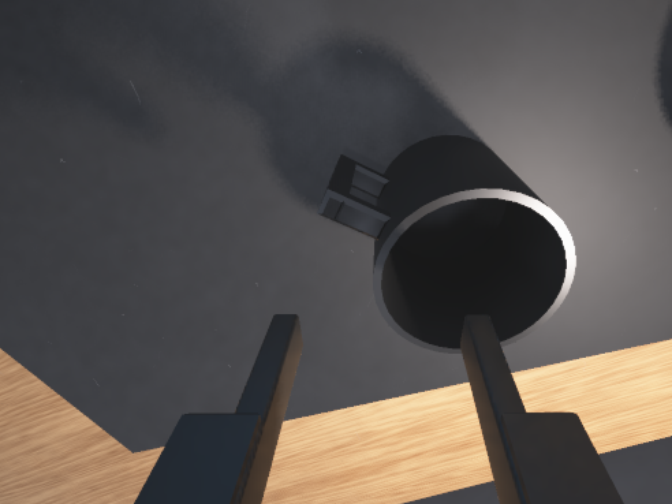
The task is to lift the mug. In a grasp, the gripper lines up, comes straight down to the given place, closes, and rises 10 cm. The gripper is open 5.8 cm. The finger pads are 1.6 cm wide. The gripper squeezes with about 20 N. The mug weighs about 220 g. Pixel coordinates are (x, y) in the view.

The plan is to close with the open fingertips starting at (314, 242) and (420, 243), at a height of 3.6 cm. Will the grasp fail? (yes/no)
no
